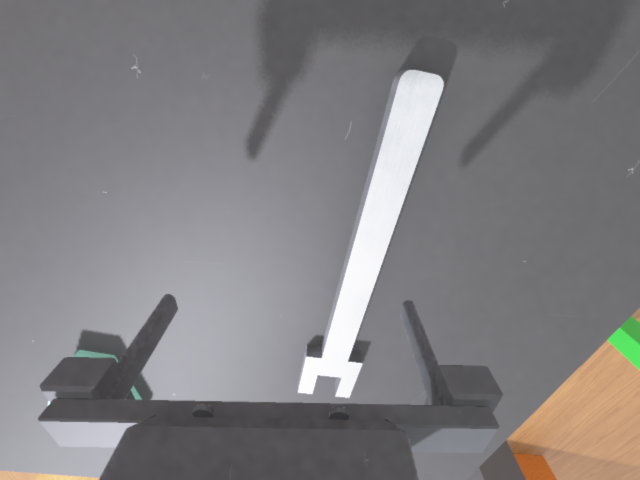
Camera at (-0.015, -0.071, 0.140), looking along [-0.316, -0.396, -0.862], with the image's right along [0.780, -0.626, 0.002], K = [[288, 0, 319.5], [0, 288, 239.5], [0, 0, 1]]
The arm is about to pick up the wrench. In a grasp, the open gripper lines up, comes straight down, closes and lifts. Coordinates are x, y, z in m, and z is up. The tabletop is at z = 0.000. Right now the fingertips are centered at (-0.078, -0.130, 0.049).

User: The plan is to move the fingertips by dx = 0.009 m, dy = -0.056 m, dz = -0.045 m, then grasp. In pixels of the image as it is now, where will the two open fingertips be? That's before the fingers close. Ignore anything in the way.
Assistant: (290, 298) and (441, 302)

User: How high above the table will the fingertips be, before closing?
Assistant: 0.004 m

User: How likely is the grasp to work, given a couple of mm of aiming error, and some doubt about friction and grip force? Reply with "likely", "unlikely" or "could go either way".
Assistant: likely

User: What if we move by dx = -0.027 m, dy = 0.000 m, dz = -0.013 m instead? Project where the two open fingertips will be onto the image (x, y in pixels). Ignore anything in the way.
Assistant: (154, 310) and (347, 314)

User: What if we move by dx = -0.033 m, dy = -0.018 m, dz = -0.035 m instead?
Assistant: (193, 306) and (354, 310)

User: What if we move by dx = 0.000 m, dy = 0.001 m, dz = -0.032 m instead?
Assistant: (203, 258) and (385, 263)

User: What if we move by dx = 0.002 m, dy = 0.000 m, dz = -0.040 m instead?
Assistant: (211, 249) and (386, 254)
